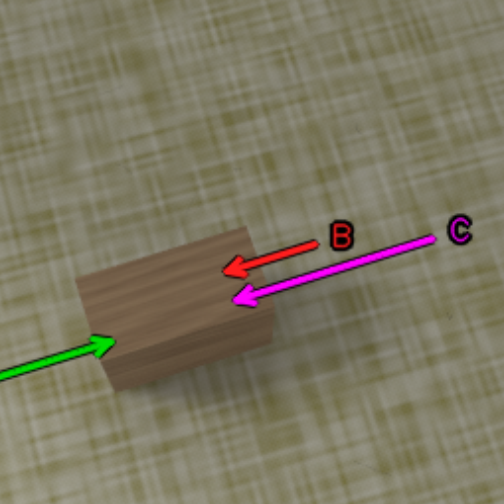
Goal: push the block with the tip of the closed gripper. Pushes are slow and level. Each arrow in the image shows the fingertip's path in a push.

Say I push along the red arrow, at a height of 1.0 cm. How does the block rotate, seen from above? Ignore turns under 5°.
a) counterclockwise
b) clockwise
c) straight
a
